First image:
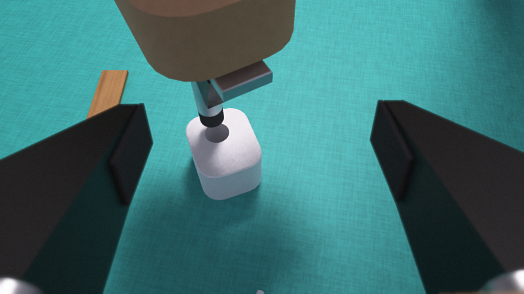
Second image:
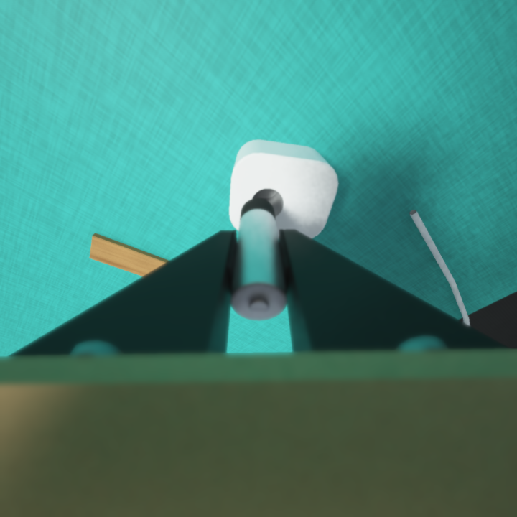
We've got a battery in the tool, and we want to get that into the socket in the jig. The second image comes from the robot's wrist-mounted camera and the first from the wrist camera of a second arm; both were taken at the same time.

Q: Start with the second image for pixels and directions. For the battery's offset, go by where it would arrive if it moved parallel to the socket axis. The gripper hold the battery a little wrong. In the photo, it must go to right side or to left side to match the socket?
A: Right side
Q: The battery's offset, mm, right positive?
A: -4 mm
